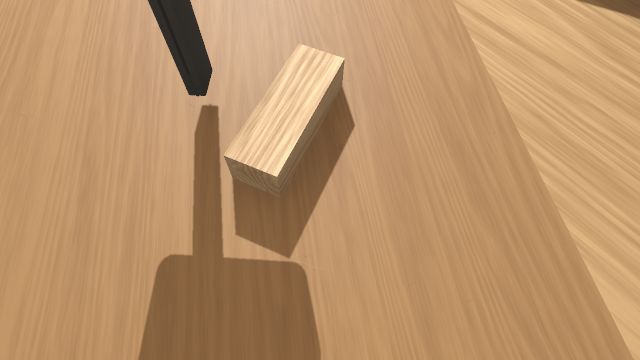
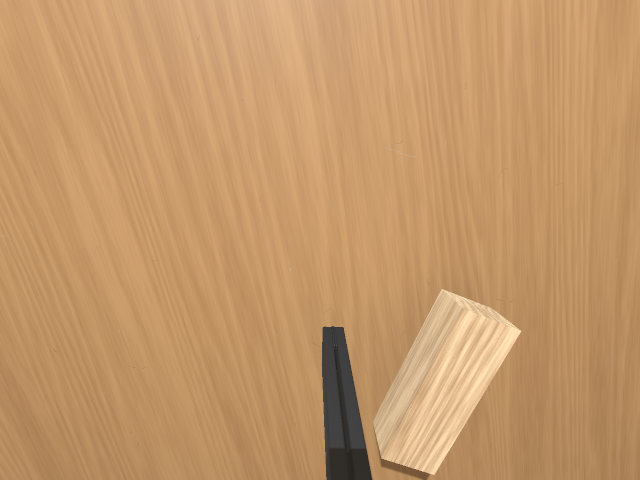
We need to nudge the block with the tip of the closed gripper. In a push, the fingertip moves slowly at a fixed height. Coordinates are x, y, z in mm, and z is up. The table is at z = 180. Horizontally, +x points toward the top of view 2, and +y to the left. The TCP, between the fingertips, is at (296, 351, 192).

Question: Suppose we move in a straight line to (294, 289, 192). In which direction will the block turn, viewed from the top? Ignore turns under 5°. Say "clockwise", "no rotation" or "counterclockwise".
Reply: clockwise

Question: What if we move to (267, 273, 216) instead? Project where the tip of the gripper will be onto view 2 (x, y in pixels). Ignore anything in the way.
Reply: (516, 436)

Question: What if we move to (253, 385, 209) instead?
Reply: (259, 451)

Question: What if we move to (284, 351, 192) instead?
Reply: (332, 367)
